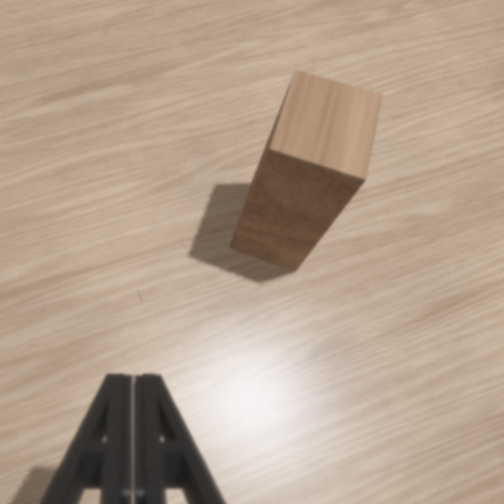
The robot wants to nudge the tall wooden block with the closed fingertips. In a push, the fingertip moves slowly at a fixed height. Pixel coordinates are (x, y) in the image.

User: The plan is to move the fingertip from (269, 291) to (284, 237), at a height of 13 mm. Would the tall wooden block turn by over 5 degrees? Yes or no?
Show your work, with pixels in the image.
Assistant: In the image, it goes mostly up.
The center of mass is at (295, 181). Projected to the push's height, it's at (278, 212).
The push's line passes right of the center of mass.
Pushing up, right of the center of mass, turns it counterclockwise.
Answer: Yes
